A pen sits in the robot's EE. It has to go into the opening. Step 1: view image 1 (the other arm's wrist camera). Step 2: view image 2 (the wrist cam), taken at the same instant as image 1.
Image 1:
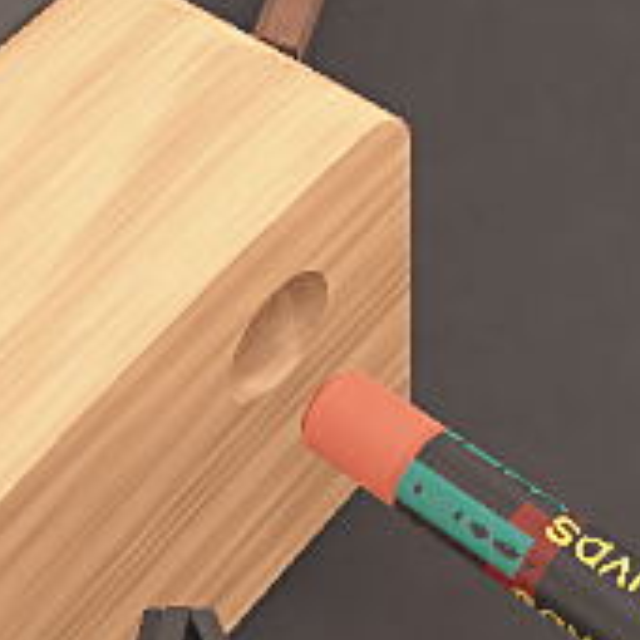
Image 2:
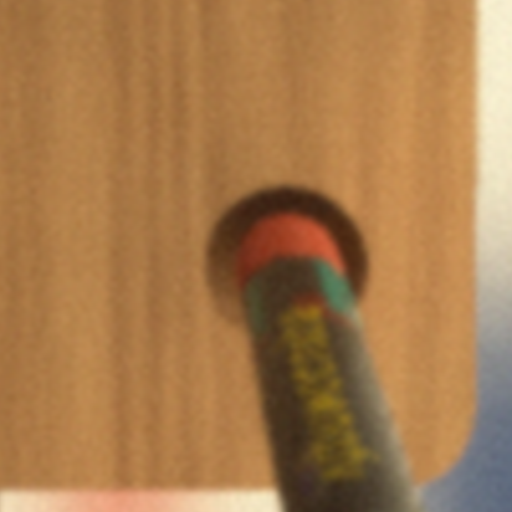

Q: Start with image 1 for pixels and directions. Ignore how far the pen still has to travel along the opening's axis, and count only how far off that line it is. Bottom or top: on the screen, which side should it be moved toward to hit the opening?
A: top
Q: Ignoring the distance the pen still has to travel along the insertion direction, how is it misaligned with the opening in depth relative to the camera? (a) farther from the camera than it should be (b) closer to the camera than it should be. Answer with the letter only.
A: b
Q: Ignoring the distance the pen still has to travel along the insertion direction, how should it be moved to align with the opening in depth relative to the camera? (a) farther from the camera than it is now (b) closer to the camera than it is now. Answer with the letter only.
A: a
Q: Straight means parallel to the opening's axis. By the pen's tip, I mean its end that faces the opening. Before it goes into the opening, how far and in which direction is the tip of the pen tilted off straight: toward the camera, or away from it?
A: 4° away from the camera
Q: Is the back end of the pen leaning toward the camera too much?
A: Yes
